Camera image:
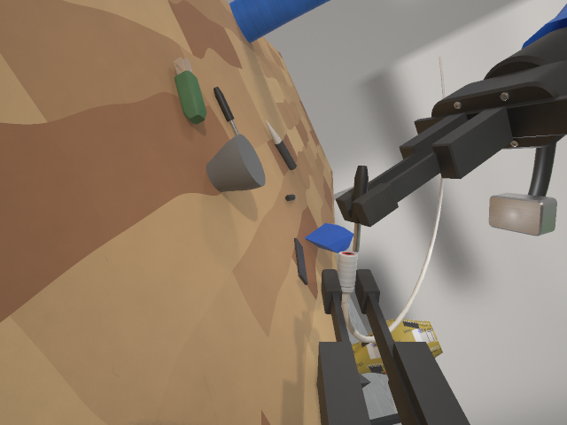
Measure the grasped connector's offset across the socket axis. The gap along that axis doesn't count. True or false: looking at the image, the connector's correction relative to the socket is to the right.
False
